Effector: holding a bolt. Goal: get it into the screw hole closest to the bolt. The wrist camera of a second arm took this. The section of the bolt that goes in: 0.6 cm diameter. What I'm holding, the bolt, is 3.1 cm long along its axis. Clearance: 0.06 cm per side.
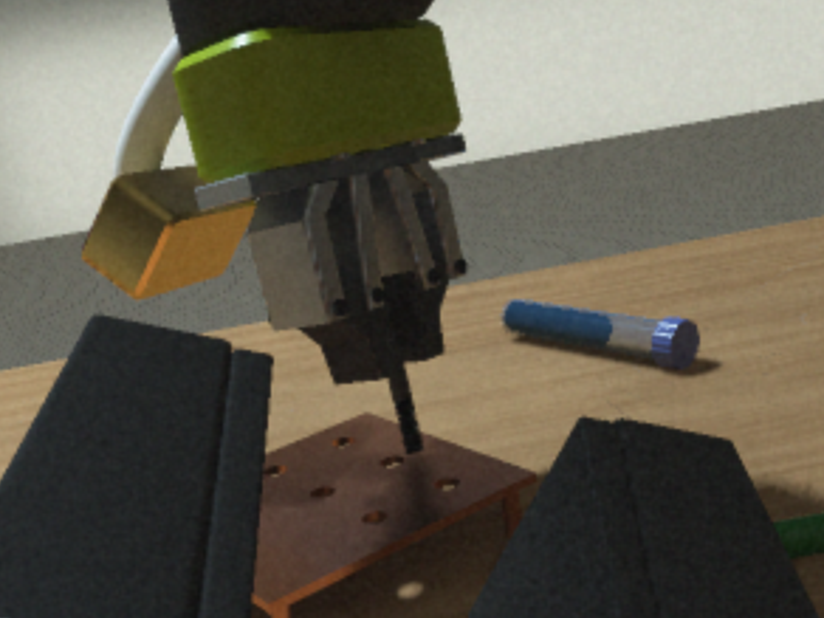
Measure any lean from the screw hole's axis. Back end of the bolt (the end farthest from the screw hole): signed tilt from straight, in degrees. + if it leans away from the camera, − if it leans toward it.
11°
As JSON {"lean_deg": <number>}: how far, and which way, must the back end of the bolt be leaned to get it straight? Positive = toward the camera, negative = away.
{"lean_deg": 11}
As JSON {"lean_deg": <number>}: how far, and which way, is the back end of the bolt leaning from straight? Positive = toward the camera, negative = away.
{"lean_deg": -11}
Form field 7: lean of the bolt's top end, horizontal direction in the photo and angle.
Left, 5°
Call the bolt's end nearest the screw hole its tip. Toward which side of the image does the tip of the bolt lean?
Right
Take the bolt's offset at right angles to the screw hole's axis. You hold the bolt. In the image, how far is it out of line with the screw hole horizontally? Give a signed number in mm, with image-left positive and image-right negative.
-7 mm
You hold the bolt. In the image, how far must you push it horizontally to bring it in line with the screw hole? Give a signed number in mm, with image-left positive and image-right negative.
+7 mm
